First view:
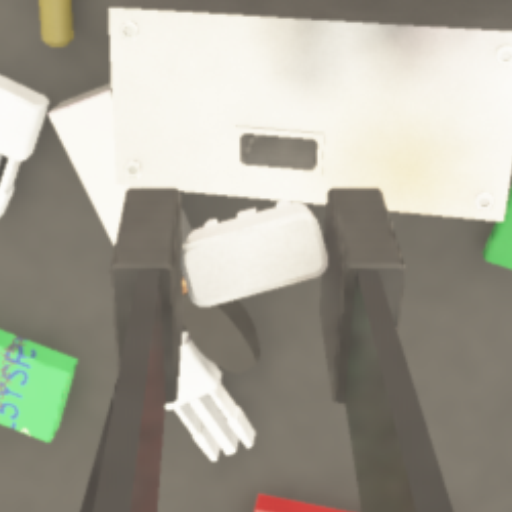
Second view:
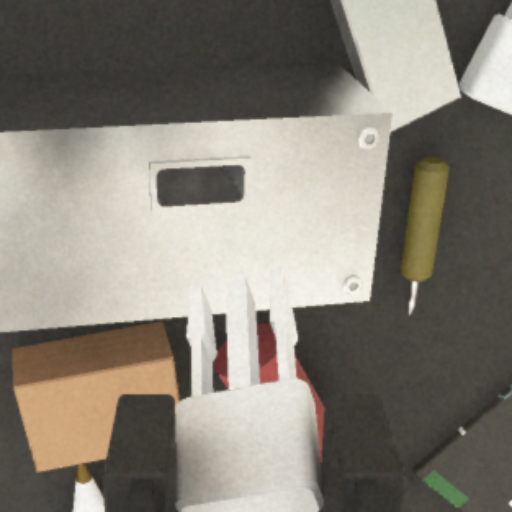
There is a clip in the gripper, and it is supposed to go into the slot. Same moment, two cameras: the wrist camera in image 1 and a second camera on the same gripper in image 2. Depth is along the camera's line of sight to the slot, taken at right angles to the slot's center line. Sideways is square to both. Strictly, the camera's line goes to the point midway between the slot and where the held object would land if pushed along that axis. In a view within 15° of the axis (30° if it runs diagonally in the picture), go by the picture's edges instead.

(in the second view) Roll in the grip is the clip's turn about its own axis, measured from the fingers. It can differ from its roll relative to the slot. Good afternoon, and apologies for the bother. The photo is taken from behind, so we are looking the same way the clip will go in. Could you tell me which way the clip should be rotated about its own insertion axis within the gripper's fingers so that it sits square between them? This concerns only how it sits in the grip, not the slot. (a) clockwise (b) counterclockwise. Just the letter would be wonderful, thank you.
a
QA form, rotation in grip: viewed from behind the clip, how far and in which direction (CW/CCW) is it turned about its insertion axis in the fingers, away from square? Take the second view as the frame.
15.6° CCW
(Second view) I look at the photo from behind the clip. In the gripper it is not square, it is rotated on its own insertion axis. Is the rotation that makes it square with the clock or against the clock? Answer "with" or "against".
with
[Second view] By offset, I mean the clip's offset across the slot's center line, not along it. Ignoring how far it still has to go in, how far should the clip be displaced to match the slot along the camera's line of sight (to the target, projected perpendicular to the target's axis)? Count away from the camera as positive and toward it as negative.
-0.7 mm
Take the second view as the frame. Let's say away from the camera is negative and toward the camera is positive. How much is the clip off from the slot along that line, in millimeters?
-0.7 mm
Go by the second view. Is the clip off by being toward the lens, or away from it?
Away from the lens, 0.7 mm.
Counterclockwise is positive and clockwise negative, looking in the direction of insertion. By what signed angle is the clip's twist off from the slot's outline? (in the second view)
+18.7°
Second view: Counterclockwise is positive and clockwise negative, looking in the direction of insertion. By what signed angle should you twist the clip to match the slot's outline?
-18.7°
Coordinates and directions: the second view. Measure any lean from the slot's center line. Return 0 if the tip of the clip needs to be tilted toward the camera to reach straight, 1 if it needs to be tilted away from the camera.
1
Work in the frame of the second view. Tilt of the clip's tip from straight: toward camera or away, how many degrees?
Toward, 14.7°
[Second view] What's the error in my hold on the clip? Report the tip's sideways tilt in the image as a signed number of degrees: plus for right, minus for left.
16.4°
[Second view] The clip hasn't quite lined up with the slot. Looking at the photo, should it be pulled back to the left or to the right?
It should be pulled back to the right.
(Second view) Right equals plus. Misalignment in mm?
-1.8 mm
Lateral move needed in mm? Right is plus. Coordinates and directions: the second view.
1.8 mm
